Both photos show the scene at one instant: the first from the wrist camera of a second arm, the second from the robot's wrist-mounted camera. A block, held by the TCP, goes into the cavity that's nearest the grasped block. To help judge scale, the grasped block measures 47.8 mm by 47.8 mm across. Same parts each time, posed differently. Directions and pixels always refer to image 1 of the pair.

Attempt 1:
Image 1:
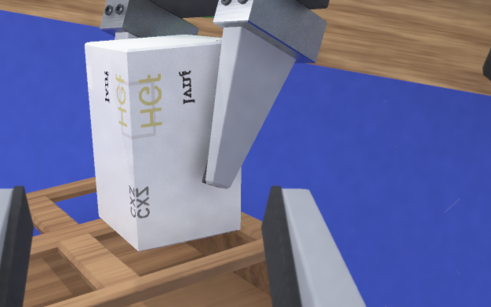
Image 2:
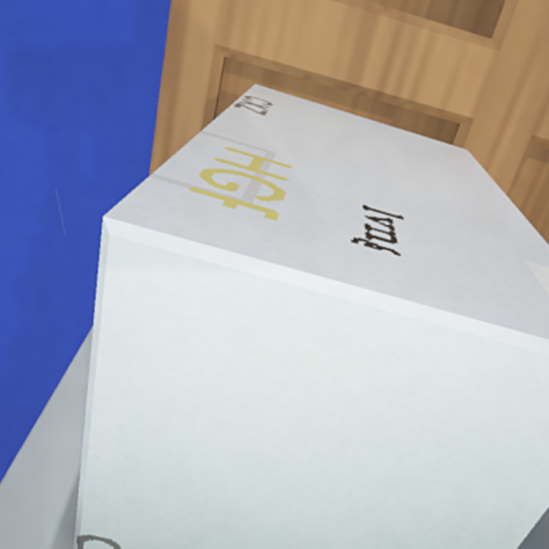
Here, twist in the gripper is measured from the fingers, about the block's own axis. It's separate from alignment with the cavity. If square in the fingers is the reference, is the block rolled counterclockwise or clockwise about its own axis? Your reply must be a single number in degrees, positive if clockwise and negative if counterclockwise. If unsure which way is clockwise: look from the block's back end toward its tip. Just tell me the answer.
16

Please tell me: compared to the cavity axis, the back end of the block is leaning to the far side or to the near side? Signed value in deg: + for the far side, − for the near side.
0

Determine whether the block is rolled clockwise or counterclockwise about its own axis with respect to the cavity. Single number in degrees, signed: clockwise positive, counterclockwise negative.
1
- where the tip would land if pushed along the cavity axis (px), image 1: (167, 232)
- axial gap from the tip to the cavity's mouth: 4.0 mm

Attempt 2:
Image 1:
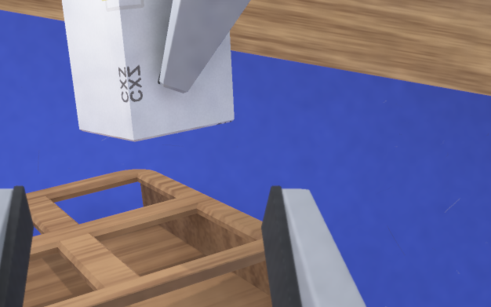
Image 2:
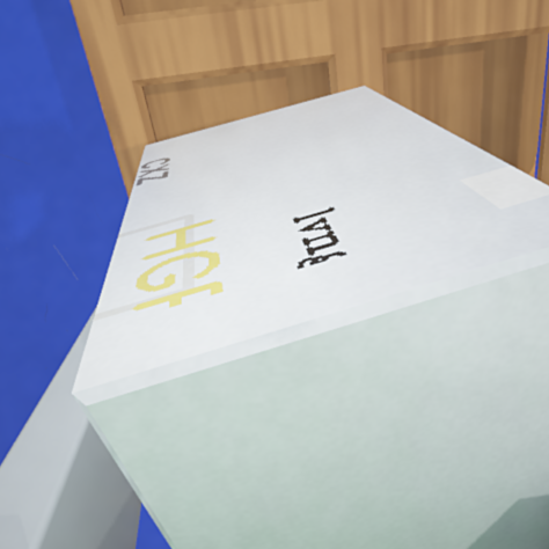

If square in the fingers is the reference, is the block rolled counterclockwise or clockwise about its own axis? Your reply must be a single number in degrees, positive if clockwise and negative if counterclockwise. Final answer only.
-12

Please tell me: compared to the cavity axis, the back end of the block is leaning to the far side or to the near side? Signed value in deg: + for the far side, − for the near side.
3

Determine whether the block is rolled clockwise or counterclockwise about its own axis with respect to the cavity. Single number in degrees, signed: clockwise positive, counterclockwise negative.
-7
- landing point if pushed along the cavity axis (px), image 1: (166, 232)
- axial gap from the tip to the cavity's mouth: 48.4 mm

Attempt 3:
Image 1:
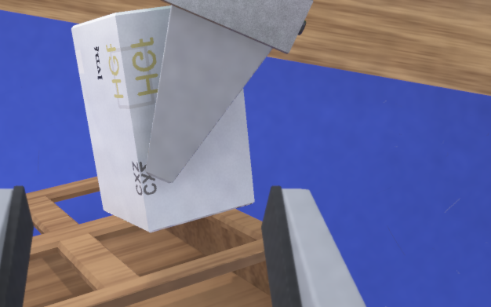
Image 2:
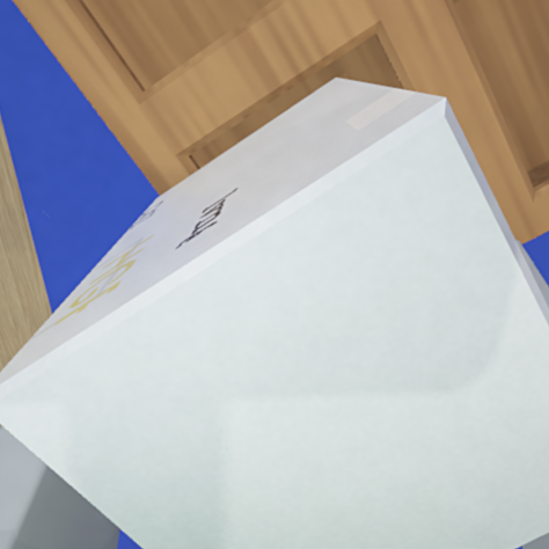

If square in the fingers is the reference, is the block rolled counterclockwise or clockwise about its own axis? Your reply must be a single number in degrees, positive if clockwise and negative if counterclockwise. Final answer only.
-32

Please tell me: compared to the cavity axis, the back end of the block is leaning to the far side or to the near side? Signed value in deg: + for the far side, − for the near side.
5

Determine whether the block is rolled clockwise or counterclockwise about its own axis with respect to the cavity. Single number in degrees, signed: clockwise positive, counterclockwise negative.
-1
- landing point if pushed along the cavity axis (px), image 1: (179, 241)
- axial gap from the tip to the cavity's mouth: 15.5 mm

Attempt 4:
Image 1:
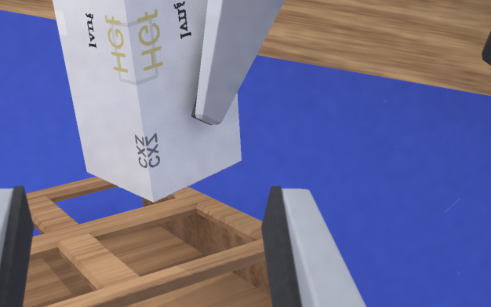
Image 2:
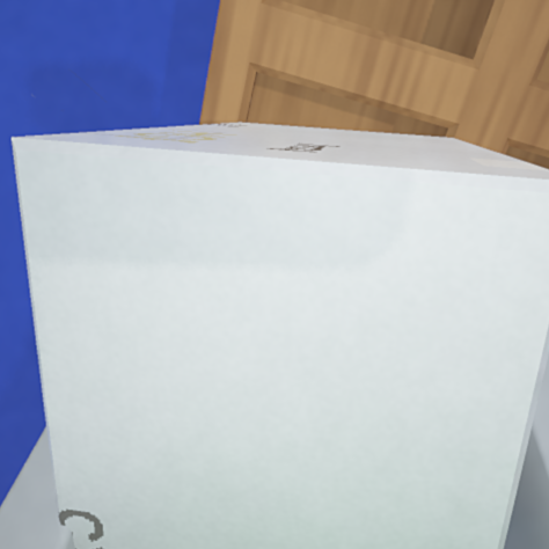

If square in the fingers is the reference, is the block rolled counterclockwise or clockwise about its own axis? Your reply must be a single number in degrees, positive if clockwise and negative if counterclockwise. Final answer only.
4

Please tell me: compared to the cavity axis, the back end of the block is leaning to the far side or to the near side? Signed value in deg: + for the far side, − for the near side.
-8

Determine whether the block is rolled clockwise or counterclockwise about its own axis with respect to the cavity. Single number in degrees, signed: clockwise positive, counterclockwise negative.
-12
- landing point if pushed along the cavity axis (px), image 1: (170, 233)
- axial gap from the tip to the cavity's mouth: 30.4 mm
